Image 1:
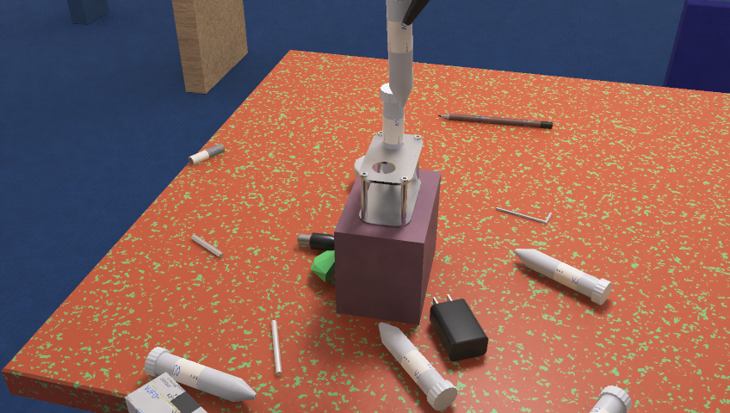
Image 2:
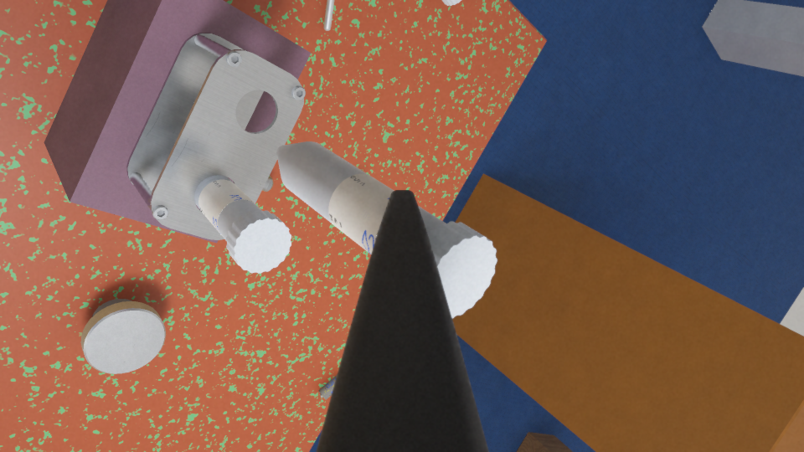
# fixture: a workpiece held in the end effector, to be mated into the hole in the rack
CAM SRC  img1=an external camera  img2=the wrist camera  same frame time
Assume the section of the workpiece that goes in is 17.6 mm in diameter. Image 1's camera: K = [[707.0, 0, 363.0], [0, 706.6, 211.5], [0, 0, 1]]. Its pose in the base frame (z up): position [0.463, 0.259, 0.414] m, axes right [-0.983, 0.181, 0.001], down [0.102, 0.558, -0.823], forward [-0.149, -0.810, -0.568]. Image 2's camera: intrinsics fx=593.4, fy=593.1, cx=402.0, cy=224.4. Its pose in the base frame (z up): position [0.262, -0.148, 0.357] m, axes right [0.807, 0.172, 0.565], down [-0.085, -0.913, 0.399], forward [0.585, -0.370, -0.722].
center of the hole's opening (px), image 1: (384, 167)
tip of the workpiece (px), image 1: (401, 105)
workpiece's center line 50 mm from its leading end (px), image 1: (400, 41)
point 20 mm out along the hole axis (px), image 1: (384, 145)
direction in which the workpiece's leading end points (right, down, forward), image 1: [0.05, 0.83, 0.56]
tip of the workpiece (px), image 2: (282, 151)
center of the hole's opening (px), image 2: (257, 112)
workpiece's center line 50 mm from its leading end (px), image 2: (366, 210)
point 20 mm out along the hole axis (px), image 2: (277, 125)
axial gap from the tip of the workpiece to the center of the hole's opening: 52.4 mm
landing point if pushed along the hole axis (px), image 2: (227, 110)
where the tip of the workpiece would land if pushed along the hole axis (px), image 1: (399, 166)
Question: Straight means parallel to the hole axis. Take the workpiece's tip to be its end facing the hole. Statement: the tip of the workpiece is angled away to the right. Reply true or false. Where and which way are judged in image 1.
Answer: true
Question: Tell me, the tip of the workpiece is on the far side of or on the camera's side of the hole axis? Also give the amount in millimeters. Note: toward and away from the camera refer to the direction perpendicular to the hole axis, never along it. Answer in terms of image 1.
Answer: far side, 2.6 mm
